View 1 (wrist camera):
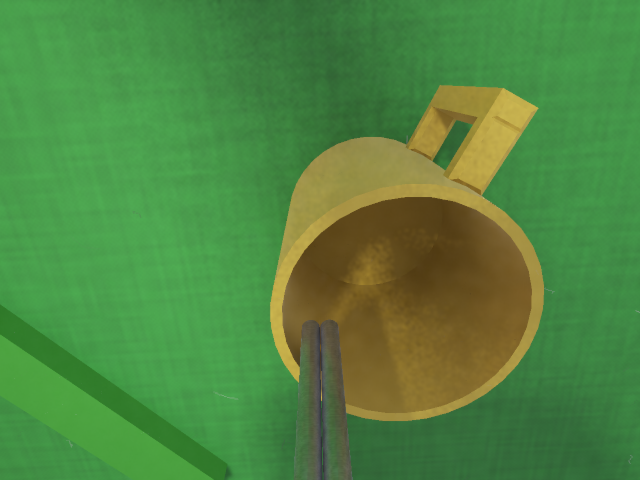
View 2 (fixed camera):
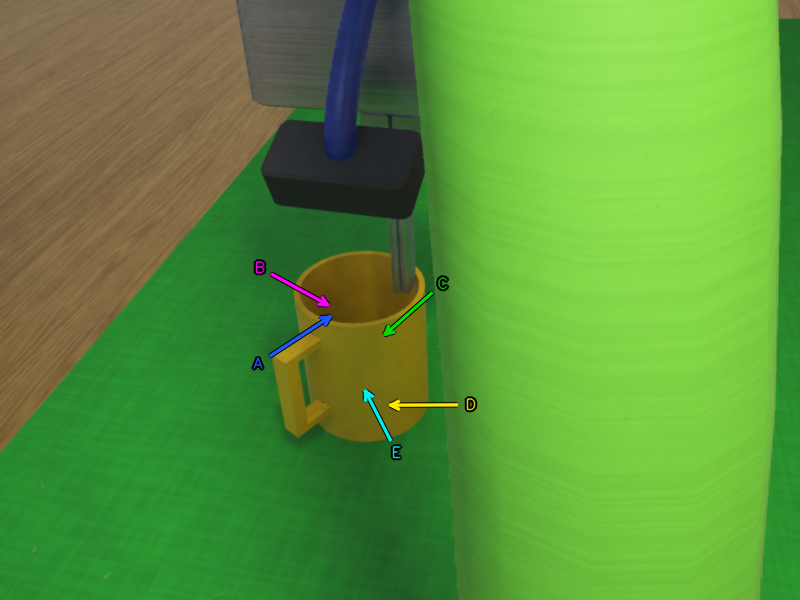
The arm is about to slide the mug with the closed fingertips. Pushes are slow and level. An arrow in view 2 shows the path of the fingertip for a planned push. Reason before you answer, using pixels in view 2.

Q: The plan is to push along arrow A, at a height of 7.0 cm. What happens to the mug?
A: Center of mass: (359, 358)
Path: (270, 355) to (329, 316)
Looking along the push, its line passes 1.7 cm left of the center of mass.
Pushing on the left turns it clockwise.
Answer: It slides, and turns clockwise by about 20° (seen from above).
